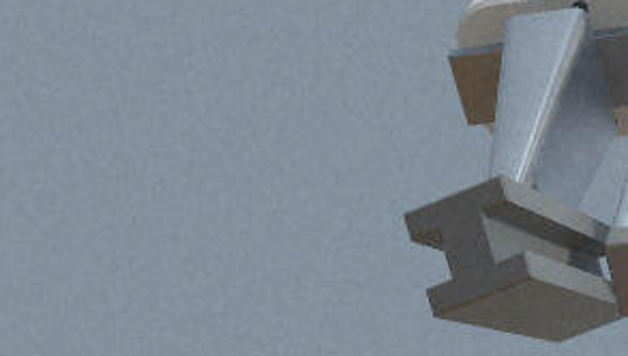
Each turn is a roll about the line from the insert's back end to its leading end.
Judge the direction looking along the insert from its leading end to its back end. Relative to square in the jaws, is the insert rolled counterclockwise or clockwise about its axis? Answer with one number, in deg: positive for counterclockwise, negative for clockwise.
15
